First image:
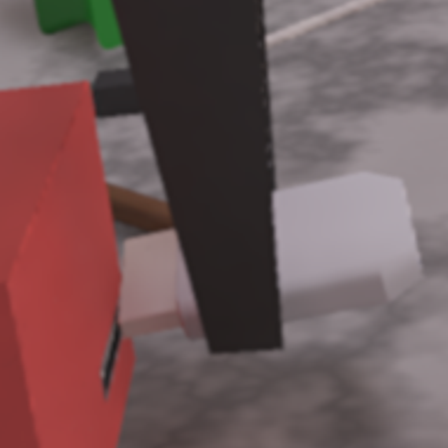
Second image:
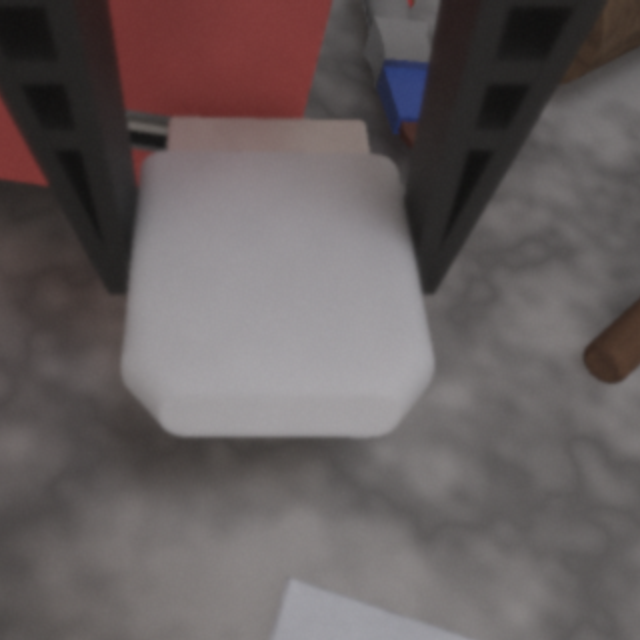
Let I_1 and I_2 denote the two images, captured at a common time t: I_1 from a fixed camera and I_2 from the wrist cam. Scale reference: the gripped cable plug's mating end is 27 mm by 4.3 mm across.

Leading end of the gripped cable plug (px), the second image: x=266, y=131
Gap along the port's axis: 0.10 cm
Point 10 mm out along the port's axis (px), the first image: x=170, y=343
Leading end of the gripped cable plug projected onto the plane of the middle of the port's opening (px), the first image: x=119, y=288
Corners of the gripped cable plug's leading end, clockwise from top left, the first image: x=124, y=238, x=130, y=257, x=124, y=340, x=117, y=321
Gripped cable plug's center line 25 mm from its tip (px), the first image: x=260, y=259
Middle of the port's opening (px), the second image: x=159, y=134
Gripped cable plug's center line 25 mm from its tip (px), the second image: x=272, y=251
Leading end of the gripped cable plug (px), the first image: x=124, y=288
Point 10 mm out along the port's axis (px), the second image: x=153, y=185
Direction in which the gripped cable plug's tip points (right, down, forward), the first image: [-0.92, 0.23, 0.33]
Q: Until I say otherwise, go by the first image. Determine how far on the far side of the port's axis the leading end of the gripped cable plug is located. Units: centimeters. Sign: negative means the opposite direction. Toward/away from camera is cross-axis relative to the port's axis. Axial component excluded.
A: +1.12
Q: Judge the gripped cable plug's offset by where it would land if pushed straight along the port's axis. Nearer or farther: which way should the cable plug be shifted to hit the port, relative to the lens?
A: Nearer
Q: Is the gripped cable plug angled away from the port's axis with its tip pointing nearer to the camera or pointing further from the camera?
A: Further
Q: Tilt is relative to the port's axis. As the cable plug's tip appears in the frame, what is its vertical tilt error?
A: Tip tilted down
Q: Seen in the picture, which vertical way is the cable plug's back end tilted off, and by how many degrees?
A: Up, 7.8°
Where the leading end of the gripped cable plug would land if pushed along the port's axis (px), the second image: x=267, y=127
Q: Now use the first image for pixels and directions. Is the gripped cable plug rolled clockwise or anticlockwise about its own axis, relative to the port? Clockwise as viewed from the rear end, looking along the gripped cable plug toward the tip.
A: Anticlockwise
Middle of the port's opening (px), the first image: x=112, y=347
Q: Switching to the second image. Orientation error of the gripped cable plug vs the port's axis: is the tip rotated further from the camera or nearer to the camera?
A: Further
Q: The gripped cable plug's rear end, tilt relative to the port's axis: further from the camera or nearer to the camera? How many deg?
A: Nearer, 7.7°
